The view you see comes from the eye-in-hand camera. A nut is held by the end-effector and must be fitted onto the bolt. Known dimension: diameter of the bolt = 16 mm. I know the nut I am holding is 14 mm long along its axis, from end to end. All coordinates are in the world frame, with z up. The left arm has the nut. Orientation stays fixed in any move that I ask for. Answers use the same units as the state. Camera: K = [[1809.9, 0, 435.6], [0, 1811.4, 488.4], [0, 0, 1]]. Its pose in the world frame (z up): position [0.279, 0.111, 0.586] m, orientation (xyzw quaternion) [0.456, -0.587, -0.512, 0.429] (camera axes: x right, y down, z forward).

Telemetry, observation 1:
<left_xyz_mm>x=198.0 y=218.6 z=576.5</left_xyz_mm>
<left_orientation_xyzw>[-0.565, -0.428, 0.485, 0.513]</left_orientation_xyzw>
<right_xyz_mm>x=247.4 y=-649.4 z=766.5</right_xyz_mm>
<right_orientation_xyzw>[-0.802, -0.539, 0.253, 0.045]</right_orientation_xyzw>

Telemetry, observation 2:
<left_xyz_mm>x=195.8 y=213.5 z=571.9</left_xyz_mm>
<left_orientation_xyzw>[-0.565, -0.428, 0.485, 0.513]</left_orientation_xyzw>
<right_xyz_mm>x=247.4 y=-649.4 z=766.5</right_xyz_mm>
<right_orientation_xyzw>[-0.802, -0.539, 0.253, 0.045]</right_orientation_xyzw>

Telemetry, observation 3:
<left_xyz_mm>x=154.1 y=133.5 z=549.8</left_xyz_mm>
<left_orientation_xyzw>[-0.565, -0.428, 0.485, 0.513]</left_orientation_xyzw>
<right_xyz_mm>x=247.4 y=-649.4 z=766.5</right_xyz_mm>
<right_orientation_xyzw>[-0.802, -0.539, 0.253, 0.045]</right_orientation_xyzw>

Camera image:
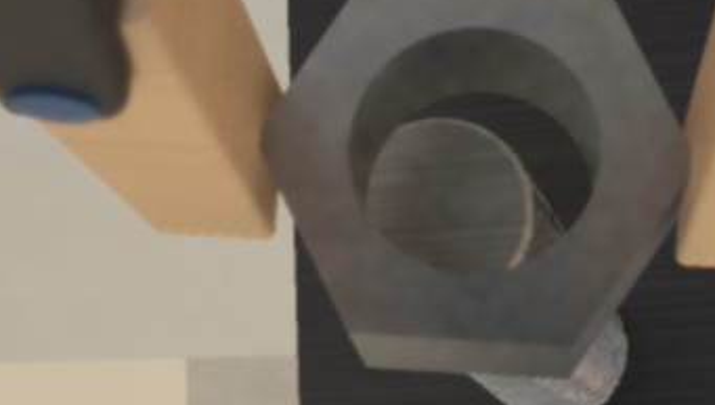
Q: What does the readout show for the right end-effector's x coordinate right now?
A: 247.4
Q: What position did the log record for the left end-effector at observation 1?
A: x=198.0 y=218.6 z=576.5
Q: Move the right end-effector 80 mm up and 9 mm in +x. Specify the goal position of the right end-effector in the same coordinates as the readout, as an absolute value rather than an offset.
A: x=256.4 y=-649.4 z=846.5
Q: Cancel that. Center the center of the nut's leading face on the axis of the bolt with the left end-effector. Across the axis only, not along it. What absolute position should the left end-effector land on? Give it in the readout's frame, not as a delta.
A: x=154.1 y=137.9 z=549.4
